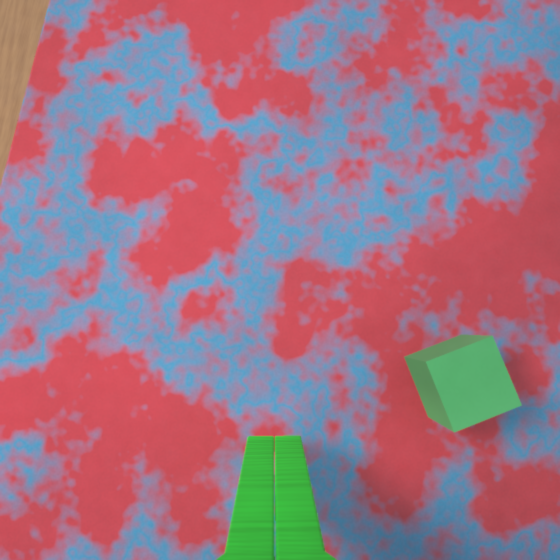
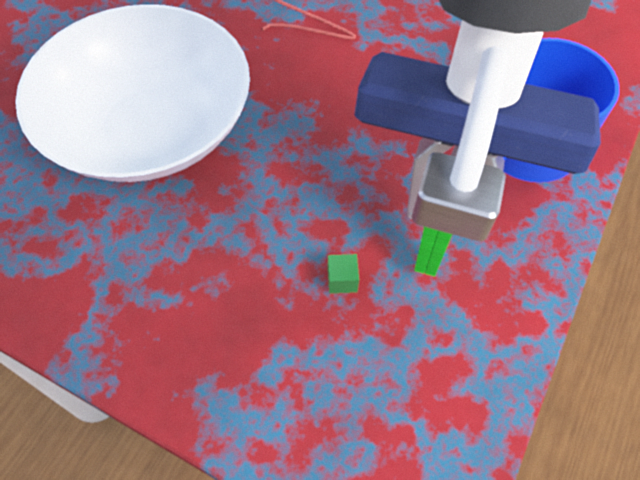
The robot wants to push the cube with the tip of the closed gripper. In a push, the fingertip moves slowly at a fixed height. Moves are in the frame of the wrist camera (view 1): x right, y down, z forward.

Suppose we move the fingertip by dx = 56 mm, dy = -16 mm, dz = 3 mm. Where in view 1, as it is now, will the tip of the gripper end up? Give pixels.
(454, 411)

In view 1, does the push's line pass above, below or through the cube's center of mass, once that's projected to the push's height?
Below it

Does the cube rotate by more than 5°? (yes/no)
yes

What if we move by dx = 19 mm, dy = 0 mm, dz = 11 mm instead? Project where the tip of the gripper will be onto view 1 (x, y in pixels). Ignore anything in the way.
(332, 452)

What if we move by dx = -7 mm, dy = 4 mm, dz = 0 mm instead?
(252, 480)
